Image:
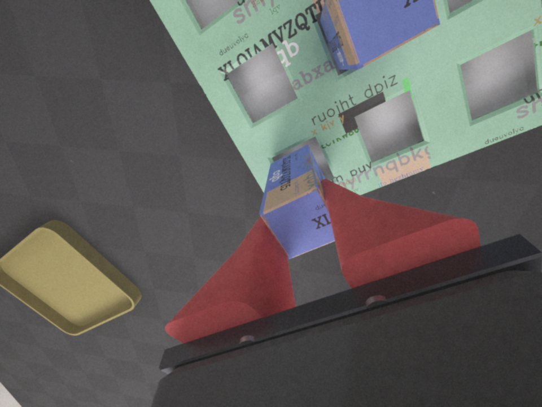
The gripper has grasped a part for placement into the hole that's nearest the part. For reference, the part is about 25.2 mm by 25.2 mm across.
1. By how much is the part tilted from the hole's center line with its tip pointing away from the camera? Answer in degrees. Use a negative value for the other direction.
1

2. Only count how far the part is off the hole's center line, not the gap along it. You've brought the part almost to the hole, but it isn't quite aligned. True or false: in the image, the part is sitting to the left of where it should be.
True

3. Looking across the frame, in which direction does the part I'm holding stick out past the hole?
To the left.

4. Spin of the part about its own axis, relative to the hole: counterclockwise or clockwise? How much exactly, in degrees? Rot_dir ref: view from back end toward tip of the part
Counterclockwise, 1 deg

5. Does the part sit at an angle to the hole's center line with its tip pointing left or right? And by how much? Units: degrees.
Left, 3 deg

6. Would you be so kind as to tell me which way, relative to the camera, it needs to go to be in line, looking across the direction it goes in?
Toward the camera

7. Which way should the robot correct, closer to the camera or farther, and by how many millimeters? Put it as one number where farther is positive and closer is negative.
-1.4 mm
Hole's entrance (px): [303, 169]
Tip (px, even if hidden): [298, 171]
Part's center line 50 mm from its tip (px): [301, 210]
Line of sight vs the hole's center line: 20 deg
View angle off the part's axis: 20 deg
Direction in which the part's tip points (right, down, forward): [0.07, -0.46, 0.89]
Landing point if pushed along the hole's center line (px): [298, 170]
